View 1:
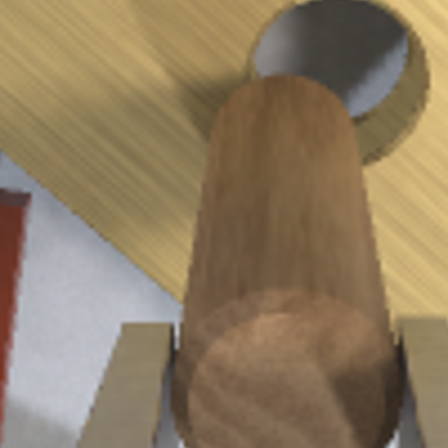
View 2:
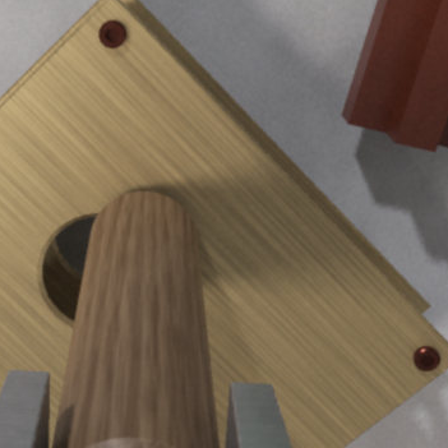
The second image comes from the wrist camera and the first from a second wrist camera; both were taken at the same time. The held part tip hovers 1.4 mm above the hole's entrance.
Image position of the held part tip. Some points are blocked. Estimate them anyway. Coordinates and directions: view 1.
(283, 143)
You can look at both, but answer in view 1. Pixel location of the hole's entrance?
(336, 81)
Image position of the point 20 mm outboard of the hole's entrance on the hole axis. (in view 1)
(342, 111)
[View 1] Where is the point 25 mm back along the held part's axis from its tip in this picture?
(283, 188)
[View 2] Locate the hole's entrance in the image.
(102, 275)
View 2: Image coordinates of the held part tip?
(143, 239)
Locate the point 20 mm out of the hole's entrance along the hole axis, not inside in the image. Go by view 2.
(96, 313)
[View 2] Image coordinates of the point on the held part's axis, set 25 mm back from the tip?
(141, 285)
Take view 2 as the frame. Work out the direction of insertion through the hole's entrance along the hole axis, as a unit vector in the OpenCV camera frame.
[0.08, -0.31, 0.95]
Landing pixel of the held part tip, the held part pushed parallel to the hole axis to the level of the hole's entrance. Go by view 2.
(143, 237)
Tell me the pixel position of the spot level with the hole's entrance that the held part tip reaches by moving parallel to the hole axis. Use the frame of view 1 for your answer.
(283, 140)
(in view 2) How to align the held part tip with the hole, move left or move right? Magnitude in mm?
7.8 mm left
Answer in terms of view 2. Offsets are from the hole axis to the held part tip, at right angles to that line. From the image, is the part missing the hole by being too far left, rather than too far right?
No
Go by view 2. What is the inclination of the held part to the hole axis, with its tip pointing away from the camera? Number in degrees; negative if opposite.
0
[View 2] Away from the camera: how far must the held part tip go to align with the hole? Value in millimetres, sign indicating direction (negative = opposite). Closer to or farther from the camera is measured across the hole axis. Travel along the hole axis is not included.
9.6
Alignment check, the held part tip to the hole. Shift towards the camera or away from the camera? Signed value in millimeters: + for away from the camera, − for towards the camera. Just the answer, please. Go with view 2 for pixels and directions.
9.6
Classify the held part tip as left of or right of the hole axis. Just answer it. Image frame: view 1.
Left
